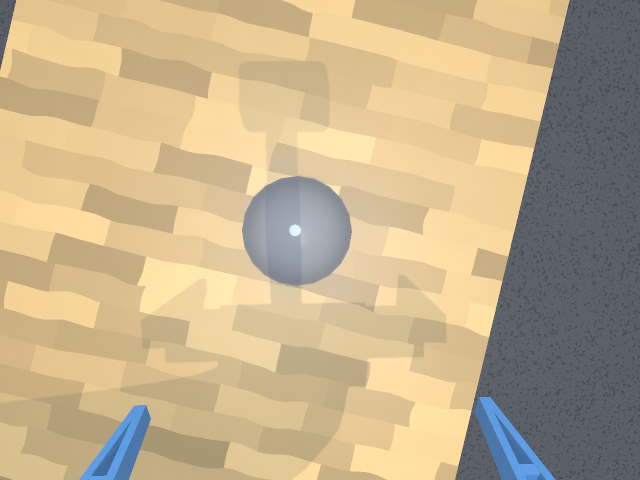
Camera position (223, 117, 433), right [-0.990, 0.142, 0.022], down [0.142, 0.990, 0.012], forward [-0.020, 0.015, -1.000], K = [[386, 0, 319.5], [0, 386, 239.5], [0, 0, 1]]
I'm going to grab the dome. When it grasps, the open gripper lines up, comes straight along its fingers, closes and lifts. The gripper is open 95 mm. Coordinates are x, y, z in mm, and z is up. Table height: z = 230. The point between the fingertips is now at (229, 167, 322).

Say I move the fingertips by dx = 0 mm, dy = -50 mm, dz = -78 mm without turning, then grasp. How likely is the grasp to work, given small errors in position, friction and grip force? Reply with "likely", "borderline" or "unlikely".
borderline

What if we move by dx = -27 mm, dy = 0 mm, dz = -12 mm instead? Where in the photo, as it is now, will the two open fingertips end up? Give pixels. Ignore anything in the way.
(247, 382) and (541, 375)

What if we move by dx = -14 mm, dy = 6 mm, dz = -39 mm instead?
(228, 376) and (470, 370)

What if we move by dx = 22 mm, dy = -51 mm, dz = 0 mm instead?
(46, 245) and (379, 240)

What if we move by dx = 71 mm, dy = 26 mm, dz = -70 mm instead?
(68, 420) and (273, 415)

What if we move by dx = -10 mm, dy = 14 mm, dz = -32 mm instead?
(217, 404) and (471, 398)

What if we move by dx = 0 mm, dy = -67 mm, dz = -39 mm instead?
(165, 195) and (410, 192)
